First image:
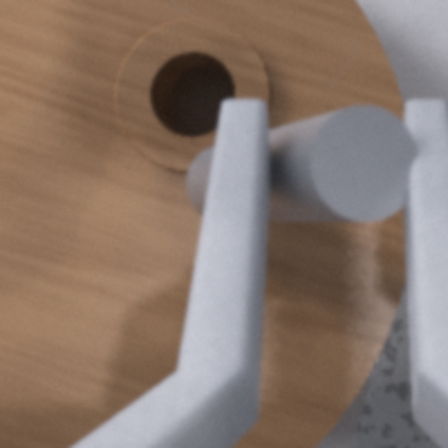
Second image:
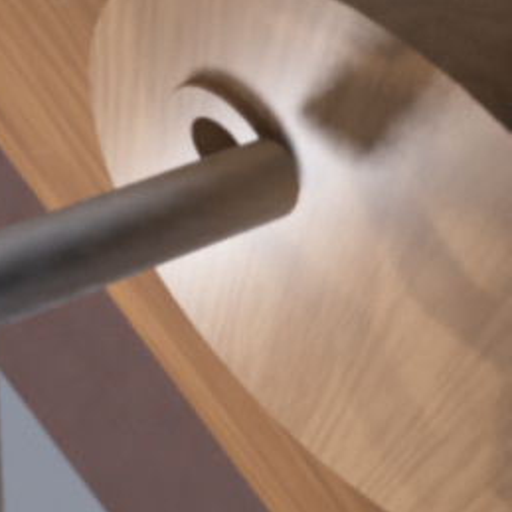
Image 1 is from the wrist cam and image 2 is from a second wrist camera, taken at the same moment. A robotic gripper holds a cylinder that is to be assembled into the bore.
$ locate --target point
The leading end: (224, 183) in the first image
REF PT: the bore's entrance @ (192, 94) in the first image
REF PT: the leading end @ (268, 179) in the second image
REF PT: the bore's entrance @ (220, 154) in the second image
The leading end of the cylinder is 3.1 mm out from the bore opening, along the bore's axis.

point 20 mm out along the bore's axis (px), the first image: (174, 80)
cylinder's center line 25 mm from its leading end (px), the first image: (267, 177)
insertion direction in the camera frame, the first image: [0.00, 0.18, 0.98]
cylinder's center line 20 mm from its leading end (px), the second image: (147, 223)
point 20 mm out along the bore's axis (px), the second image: (113, 228)
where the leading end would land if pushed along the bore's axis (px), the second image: (286, 166)
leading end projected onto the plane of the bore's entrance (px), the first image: (226, 183)
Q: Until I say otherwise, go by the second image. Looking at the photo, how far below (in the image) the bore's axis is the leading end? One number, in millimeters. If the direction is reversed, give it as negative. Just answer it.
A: +6.6
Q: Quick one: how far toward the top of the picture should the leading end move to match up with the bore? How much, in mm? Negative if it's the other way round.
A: +6.6
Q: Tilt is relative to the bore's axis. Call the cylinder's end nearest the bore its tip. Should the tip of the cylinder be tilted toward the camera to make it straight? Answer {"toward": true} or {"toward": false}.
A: {"toward": true}
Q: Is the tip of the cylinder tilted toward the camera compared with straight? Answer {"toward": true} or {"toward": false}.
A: {"toward": false}
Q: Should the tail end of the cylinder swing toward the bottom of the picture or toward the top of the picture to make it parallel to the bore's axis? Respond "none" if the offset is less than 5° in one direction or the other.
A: down
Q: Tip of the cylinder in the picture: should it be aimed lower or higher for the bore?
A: higher
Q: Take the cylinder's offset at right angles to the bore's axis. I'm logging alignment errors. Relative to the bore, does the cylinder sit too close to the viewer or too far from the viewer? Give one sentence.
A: It sits too close to the viewer.
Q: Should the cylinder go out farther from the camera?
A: Yes
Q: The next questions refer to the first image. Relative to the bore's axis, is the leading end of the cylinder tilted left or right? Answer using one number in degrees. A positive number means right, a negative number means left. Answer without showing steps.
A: -18
